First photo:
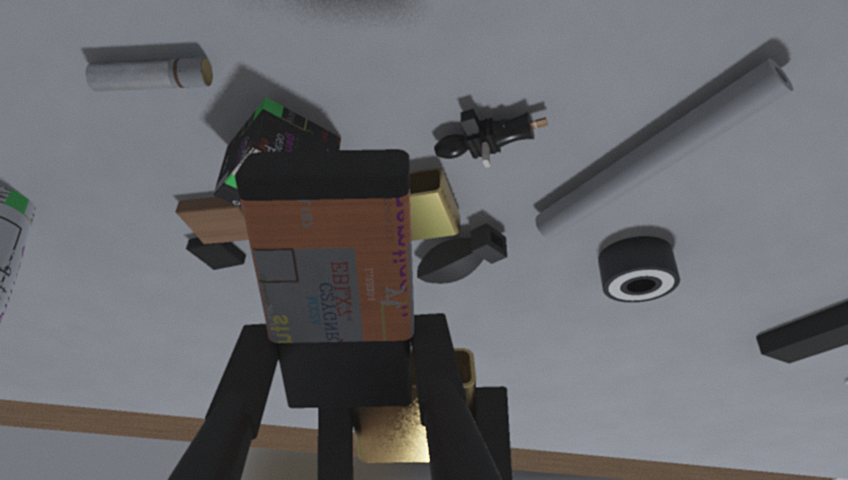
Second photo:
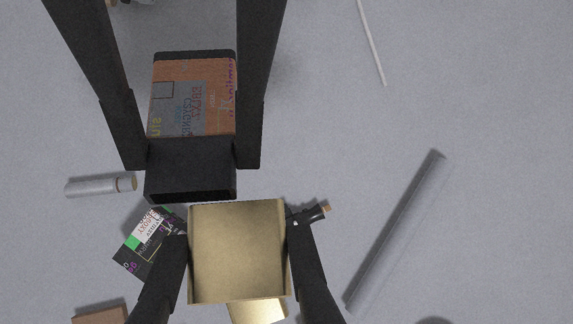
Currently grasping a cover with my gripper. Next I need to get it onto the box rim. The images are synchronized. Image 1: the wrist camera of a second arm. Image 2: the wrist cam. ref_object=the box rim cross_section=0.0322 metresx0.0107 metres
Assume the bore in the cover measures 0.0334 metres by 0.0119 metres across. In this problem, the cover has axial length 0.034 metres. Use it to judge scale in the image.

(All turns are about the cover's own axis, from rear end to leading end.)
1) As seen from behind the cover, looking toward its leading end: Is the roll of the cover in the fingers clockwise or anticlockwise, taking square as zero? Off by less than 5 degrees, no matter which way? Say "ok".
ok

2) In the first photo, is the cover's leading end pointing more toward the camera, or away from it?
toward
